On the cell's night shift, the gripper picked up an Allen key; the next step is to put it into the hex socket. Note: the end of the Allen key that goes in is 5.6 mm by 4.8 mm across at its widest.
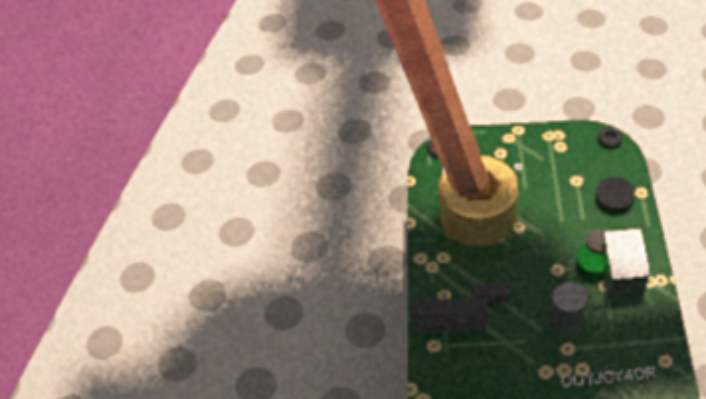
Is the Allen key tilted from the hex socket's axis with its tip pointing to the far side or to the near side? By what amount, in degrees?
Near side, 4 degrees
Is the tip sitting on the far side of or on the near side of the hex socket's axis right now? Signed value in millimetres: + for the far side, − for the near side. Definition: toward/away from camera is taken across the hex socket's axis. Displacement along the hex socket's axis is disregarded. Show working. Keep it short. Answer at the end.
Tip at (470, 184), hex socket at (478, 184)
Gap along the axis ≈ 7.6 mm
Pushed straight in, it lands at (470, 216)
Its miss has a component of 31.9 px to the near side
Scale that way ≈ 5.29 px/mm
Offset = 31.9 / 5.29 = 6.0 mm
So: -6.0
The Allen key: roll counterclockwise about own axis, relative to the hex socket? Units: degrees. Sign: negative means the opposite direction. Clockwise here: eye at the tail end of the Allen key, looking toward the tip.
0
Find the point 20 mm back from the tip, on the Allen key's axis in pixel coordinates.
(430, 79)
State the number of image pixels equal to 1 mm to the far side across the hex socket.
5.1
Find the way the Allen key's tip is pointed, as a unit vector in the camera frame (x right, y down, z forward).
[0.29, 0.78, 0.55]
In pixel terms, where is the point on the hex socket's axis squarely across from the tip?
(478, 151)
